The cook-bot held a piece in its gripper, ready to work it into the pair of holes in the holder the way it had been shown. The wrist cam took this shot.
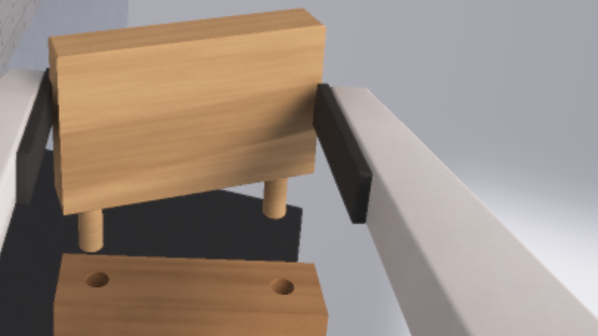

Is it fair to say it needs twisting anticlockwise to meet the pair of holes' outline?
No
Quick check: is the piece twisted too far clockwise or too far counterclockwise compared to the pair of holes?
counterclockwise
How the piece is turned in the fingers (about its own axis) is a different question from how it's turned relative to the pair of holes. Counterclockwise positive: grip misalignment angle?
+17°
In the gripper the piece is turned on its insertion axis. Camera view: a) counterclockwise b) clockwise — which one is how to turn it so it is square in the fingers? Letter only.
b
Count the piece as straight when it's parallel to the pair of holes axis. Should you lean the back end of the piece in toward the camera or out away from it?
away
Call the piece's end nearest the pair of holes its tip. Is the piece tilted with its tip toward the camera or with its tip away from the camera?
It's tilted 2° with its tip away from the camera.
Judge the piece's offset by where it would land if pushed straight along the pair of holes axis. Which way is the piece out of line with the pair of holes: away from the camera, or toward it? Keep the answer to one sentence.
It is out of line toward the camera.
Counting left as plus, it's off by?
2 mm
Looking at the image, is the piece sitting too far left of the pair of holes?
Yes
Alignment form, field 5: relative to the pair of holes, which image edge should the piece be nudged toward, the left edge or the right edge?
Right edge
